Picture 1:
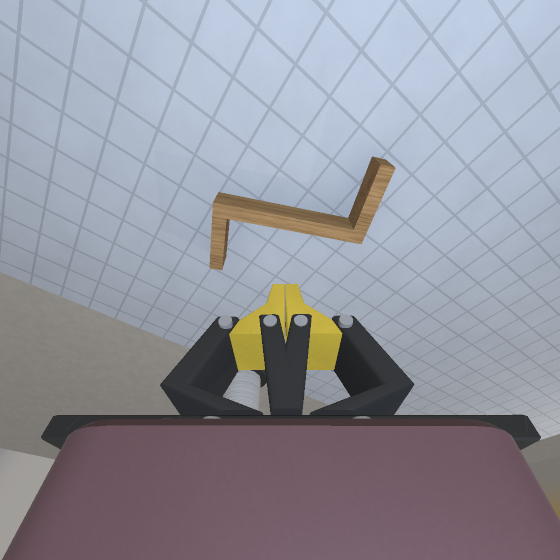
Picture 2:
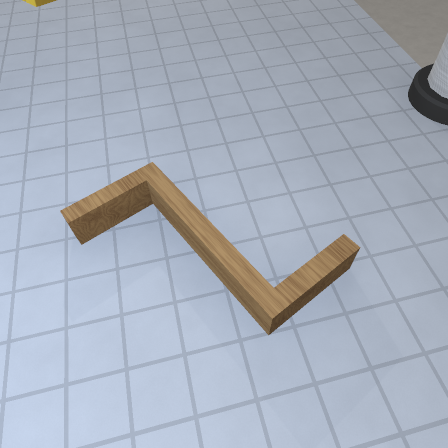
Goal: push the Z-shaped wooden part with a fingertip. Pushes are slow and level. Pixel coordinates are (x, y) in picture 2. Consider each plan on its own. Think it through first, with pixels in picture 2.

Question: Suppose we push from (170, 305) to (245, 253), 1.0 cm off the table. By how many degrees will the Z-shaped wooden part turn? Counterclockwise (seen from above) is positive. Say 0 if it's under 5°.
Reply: Center of mass: (204, 239)
Looking along the push, its line passes 2.7 cm right of the center of mass.
Pushing on the right turns it counterclockwise.
Answer: 14

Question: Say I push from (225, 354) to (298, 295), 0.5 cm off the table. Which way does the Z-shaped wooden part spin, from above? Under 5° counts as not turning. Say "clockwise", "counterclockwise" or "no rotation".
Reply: Center of mass: (204, 239)
Looking along the push, its line passes 7.6 cm right of the center of mass.
Pushing on the right turns it counterclockwise.
Answer: counterclockwise
